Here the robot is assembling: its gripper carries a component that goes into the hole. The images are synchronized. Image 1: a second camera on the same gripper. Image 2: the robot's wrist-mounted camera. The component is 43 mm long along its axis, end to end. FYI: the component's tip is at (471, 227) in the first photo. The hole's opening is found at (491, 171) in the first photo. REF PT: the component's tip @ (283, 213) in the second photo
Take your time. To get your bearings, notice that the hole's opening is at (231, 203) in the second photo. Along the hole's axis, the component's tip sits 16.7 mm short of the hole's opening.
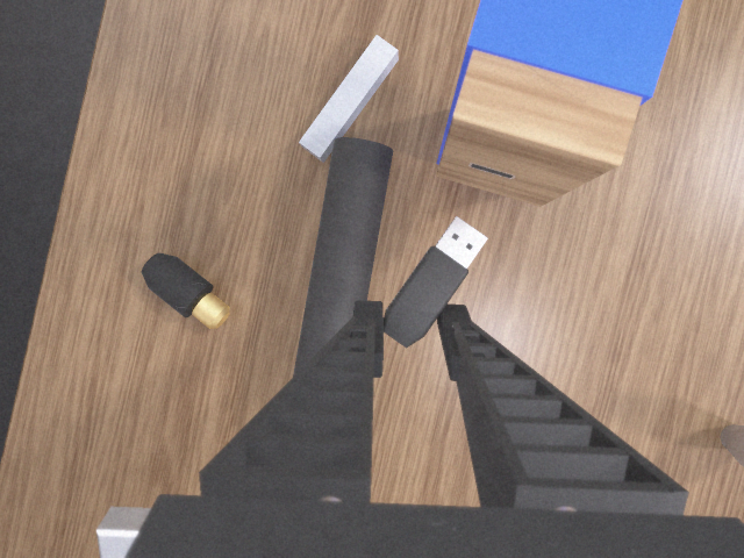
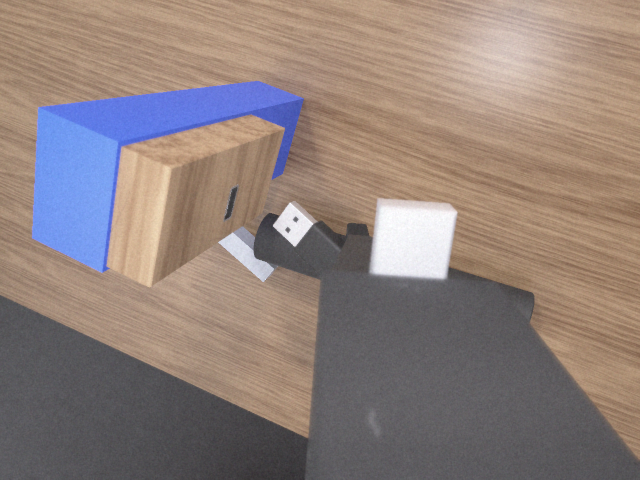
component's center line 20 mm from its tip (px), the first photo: (435, 279)
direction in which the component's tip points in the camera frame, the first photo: [0.58, -0.81, 0.07]
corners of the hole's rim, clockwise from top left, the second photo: (231, 189), (238, 186), (230, 216), (224, 220)
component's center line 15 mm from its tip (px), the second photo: (312, 240)
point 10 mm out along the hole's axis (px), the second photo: (255, 214)
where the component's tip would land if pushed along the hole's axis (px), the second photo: (244, 196)
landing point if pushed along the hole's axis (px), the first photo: (487, 176)
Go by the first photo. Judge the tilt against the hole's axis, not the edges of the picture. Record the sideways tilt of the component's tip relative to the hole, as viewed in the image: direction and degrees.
Right, 17°
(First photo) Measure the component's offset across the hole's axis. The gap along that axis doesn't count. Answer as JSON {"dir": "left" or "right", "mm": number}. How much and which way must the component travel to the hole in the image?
{"dir": "right", "mm": 1}
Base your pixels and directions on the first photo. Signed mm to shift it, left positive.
-1 mm
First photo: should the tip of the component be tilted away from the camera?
no
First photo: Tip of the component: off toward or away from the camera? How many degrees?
Away, 8°
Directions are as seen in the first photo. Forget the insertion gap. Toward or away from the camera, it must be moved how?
Toward the camera
